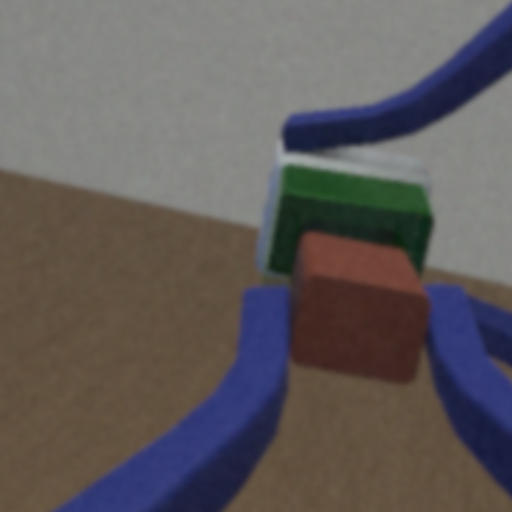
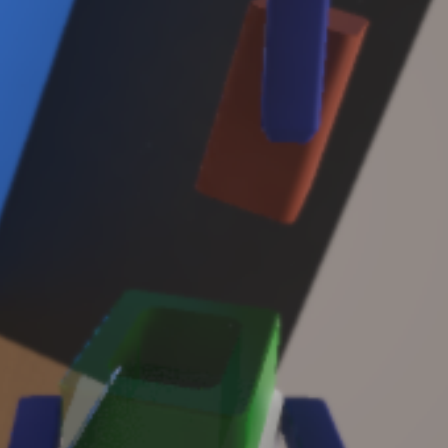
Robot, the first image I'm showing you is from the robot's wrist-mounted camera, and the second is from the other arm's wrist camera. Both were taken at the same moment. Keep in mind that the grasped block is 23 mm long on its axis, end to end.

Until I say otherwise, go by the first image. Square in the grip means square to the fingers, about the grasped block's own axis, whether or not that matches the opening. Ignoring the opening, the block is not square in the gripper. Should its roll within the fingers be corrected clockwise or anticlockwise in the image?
Anticlockwise

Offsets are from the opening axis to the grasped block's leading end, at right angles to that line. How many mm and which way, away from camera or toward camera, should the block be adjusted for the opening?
9 mm away from the camera.

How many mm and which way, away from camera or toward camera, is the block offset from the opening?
9 mm toward the camera.

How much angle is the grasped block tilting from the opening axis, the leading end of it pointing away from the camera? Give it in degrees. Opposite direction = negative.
13.7

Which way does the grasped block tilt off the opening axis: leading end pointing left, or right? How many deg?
left, 2.5°

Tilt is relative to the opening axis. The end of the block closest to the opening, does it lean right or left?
It leans left.
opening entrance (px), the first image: (347, 261)
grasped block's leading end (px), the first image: (347, 279)
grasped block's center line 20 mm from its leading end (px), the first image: (358, 322)
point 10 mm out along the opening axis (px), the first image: (350, 289)
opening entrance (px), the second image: (177, 344)
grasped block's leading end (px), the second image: (255, 186)
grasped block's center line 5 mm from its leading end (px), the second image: (266, 151)
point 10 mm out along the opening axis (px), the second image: (179, 278)
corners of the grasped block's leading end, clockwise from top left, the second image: (224, 153), (311, 184), (291, 226), (191, 190)
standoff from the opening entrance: 23 mm
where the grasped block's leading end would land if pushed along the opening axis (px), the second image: (246, 344)
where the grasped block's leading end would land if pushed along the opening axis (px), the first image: (341, 215)
